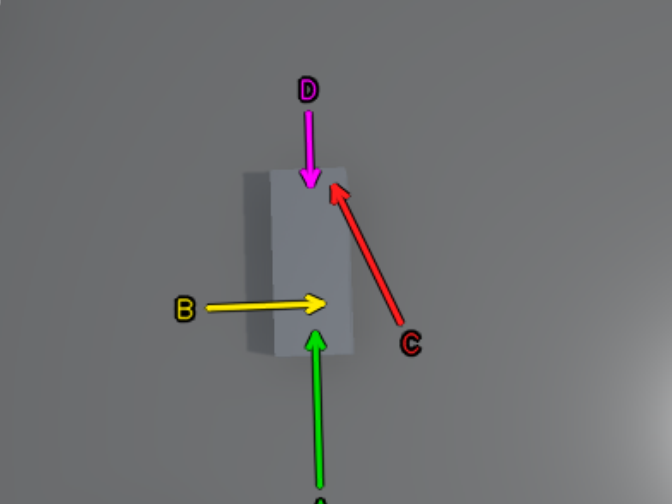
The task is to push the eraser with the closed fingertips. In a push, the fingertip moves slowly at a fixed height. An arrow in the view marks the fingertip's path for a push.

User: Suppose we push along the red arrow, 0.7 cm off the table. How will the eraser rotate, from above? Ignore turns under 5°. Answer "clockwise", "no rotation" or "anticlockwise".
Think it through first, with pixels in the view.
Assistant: The push goes from (400, 322) to (334, 186).
In the view, it goes mostly up.
The center of mass is at (312, 264).
The push's line passes right of the center of mass.
Pushing up, right of the center of mass, turns it counterclockwise.
Answer: anticlockwise
